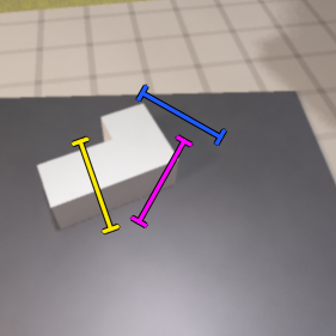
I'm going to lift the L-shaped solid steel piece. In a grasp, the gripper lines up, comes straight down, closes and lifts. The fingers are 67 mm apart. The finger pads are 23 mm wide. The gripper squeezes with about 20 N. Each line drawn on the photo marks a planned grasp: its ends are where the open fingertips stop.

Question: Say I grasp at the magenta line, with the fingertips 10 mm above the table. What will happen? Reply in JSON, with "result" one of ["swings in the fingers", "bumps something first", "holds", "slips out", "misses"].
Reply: {"result": "slips out"}
